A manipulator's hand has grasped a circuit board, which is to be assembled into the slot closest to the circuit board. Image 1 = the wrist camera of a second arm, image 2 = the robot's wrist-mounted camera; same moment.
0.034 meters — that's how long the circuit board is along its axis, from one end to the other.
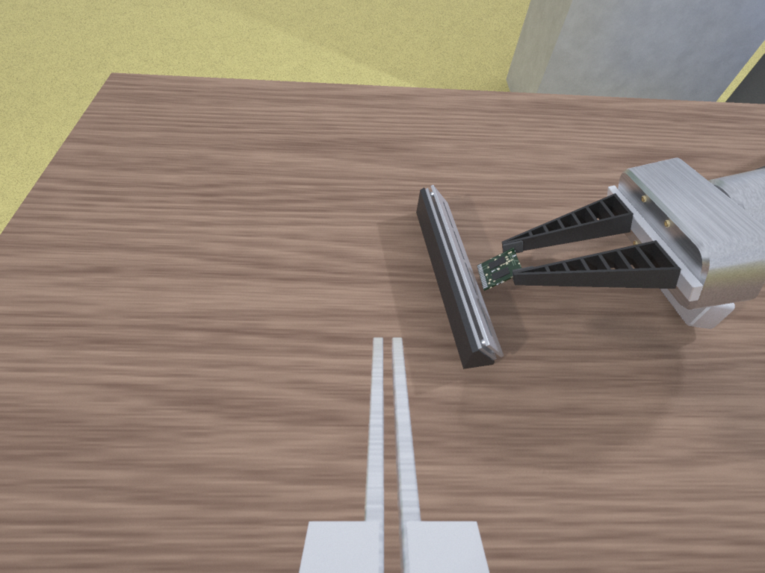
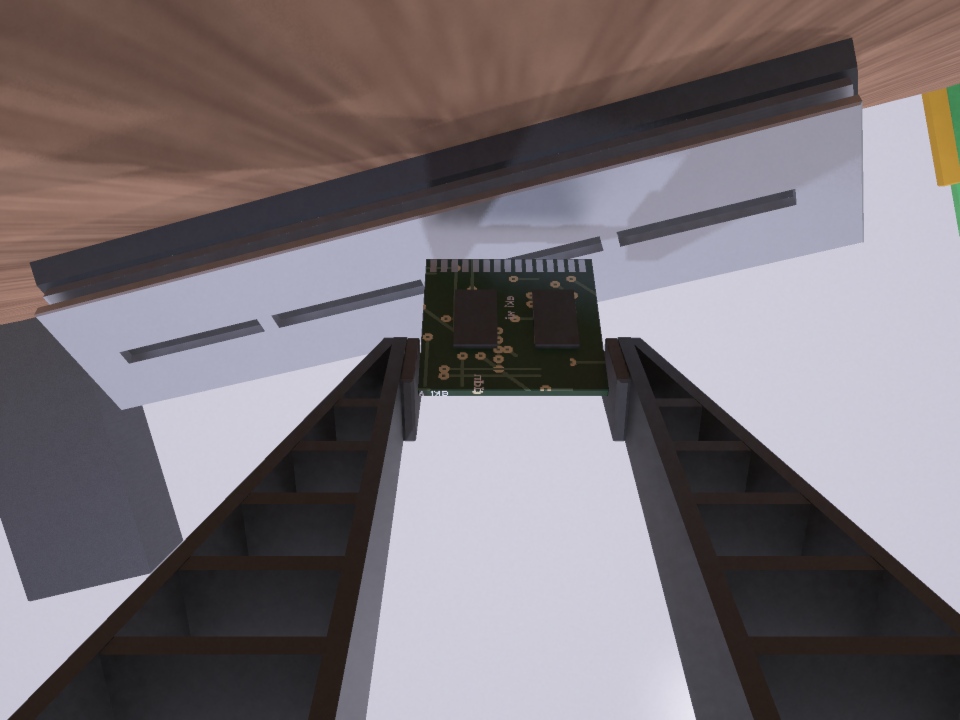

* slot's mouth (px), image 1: [470, 278]
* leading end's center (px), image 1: [480, 277]
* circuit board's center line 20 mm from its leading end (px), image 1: [502, 267]
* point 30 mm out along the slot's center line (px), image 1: [504, 262]
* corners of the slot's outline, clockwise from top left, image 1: [464, 261], [466, 263], [477, 296], [476, 294]
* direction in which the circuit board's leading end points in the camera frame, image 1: [-0.82, 0.43, 0.38]
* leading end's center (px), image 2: [508, 261]
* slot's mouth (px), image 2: [518, 263]
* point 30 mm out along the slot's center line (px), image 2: [523, 373]
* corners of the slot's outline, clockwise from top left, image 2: [436, 275], [599, 236], [603, 250], [442, 289]
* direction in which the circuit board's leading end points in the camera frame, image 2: [0.00, -0.72, 0.69]
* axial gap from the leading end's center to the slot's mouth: 6.3 mm
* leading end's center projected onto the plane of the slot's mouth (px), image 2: [508, 240]
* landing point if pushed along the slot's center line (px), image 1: [473, 281]

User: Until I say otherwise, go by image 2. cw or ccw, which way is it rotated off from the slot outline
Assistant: cw

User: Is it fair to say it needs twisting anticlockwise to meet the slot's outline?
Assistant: Yes

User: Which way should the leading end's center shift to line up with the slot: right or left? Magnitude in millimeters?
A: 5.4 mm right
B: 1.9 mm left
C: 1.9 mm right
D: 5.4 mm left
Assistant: C

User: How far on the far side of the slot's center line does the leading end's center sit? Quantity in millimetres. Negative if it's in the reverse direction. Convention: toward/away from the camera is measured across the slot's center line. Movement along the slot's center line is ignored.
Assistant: -5.9

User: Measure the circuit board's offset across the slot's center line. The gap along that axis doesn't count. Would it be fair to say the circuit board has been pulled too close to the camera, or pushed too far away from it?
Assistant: pulled
